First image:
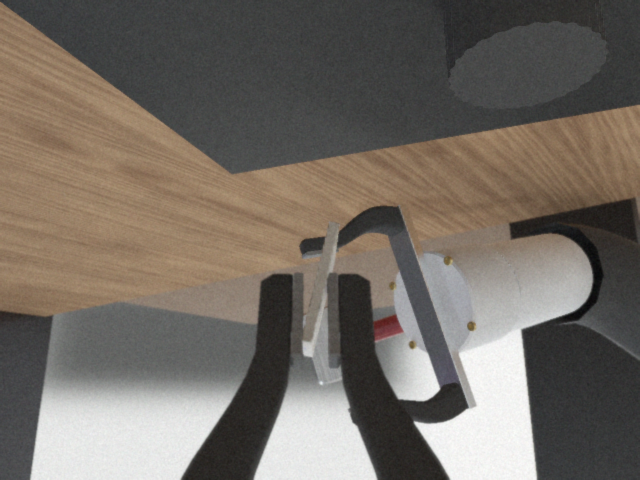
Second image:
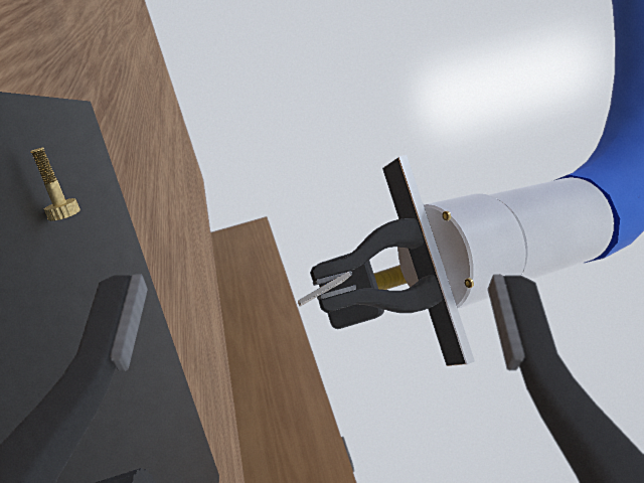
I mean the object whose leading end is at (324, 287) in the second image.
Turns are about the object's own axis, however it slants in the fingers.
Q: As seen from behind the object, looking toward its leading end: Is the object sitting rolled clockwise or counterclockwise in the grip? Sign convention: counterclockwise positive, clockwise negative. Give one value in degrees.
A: -13
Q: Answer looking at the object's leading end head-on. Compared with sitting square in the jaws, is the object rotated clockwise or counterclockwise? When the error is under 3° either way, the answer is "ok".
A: counterclockwise
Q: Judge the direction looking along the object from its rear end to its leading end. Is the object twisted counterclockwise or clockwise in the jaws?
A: clockwise
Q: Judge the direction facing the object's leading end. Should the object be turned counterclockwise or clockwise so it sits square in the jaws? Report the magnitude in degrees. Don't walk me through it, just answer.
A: clockwise, 13°
